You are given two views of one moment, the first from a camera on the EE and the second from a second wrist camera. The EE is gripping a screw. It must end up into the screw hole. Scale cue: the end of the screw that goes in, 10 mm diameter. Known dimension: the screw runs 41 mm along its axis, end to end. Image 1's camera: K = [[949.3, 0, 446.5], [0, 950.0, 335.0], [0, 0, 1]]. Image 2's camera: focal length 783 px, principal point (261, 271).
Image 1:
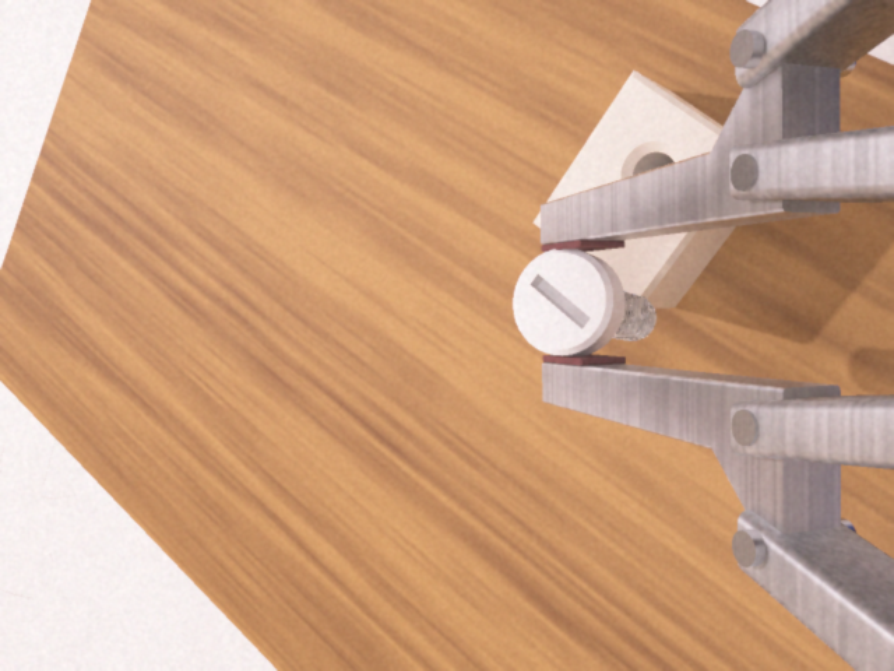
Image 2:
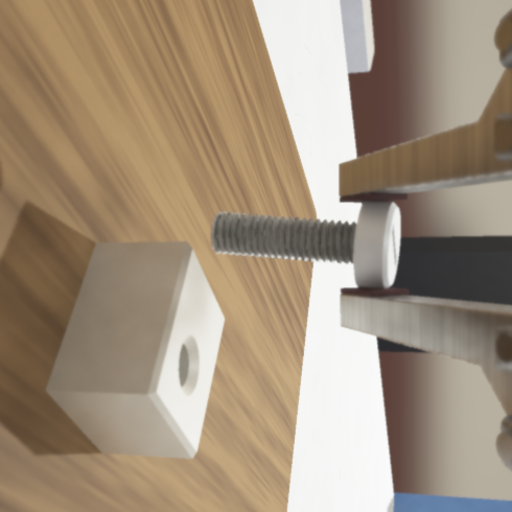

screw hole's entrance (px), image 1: (651, 174)
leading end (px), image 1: (634, 318)
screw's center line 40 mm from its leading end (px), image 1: (562, 301)
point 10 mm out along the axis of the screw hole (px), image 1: (635, 169)
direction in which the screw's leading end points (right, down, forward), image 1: [0.49, 0.06, 0.87]
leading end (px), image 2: (217, 232)
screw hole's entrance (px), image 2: (189, 365)
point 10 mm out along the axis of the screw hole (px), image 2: (230, 366)
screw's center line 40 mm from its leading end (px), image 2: (389, 245)
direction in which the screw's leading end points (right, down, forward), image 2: [-0.95, -0.09, 0.29]
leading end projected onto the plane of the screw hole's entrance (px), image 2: (189, 232)
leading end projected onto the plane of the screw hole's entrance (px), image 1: (646, 317)
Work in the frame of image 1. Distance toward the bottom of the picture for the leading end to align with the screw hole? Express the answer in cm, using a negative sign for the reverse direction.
-3.09
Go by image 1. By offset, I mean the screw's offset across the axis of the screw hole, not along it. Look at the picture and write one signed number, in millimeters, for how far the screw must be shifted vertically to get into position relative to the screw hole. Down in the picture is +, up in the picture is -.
-30.9 mm
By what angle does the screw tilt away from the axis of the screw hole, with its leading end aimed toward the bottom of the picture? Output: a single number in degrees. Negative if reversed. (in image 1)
5.6
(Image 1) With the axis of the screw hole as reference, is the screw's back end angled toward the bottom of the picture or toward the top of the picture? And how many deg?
up, 5.6°
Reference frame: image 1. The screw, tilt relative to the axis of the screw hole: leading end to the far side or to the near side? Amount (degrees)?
far side, 1.4°
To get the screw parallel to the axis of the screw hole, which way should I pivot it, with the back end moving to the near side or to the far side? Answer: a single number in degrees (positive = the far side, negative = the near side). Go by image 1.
1.4
